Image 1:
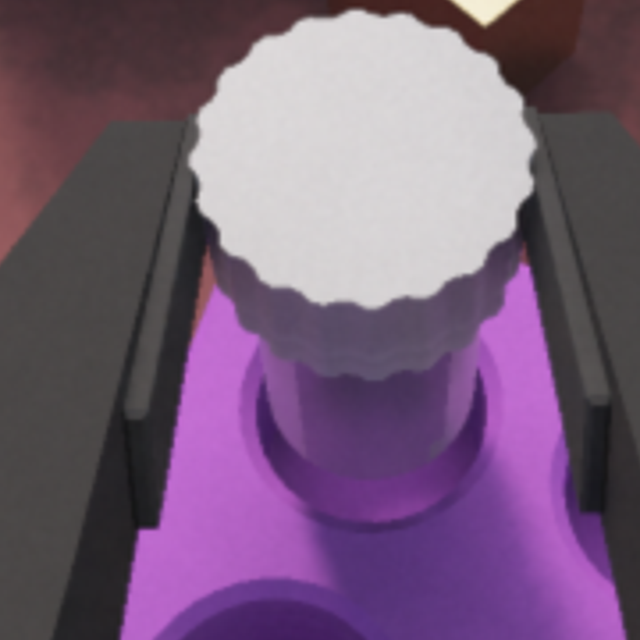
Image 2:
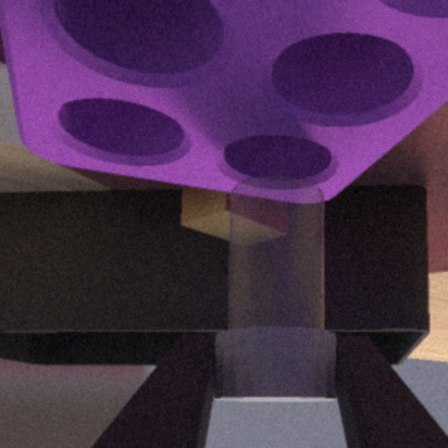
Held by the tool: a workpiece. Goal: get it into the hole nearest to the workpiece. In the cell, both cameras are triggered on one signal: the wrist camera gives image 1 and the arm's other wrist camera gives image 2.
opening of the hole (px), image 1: [372, 402]
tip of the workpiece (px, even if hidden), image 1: [371, 383]
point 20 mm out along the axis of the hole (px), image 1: [370, 325]
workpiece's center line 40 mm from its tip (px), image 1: [365, 196]
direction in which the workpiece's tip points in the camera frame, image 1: [-0.04, 0.51, 0.86]
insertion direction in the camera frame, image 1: [-0.04, 0.51, 0.86]
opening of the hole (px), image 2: [277, 165]
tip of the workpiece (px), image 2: [277, 192]
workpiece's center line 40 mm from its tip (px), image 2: [276, 366]
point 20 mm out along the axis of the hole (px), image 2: [276, 248]
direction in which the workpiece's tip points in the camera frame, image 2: [0.00, -0.99, 0.13]
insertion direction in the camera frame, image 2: [0.01, -0.99, 0.13]
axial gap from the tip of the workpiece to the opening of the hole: 7 mm
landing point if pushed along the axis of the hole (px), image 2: [277, 164]
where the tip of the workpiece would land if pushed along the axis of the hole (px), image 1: [371, 407]
